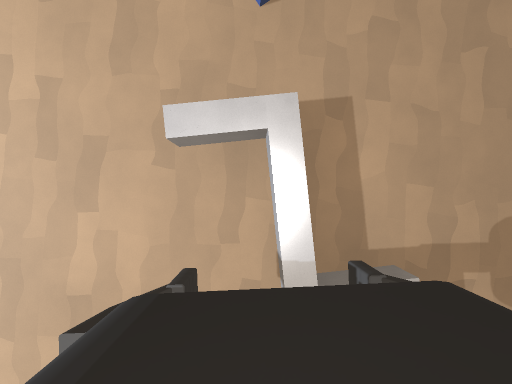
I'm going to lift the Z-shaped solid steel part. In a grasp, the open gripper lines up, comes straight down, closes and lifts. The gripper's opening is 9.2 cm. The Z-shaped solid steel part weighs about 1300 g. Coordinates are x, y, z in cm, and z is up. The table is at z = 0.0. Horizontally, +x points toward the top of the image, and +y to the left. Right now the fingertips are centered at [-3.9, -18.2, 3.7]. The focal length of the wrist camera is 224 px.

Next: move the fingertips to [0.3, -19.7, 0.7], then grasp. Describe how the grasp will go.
It's held firmly, and lifts cleanly.
